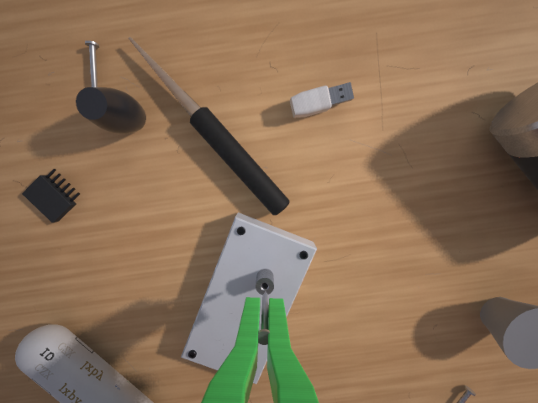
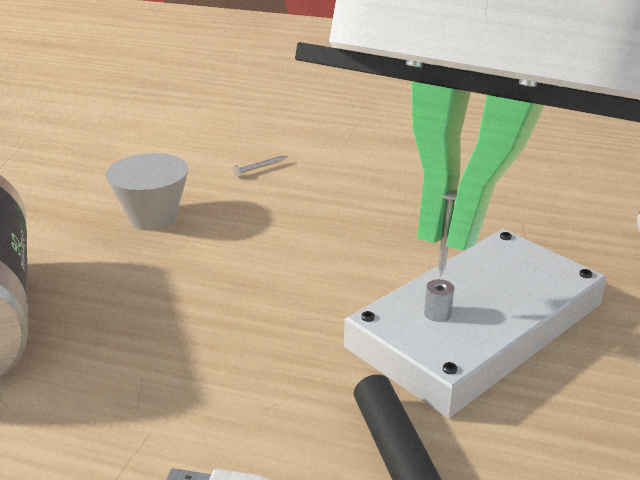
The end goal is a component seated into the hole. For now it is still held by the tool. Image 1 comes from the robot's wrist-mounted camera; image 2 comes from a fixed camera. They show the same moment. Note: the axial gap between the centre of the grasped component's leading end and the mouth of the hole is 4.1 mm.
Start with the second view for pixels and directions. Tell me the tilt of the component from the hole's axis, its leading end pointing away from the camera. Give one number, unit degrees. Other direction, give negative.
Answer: -6

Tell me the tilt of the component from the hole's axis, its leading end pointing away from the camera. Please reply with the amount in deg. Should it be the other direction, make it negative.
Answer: -6

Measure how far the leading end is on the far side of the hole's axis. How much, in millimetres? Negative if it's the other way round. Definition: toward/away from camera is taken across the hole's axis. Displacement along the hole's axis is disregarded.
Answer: 0

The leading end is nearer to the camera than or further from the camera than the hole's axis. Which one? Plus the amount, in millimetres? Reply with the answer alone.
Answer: 0 mm

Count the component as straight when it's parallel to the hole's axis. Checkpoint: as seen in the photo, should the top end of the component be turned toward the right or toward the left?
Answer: left

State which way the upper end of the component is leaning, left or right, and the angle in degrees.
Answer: Right, 2 degrees
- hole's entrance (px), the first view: (264,286)
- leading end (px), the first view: (265,291)
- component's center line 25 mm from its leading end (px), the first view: (264,329)
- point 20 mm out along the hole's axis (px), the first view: (263,309)
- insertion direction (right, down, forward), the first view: [0.00, -0.15, 0.99]
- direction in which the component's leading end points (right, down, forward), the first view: [0.00, -0.25, 0.97]
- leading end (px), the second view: (440,276)
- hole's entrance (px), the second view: (440,287)
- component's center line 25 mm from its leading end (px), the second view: (449,205)
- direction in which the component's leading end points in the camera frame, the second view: [-0.05, 0.89, 0.45]
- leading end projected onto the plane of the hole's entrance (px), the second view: (439,286)
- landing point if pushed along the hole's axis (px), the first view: (265,287)

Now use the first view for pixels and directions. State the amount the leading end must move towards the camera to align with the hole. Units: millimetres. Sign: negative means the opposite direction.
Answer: 0
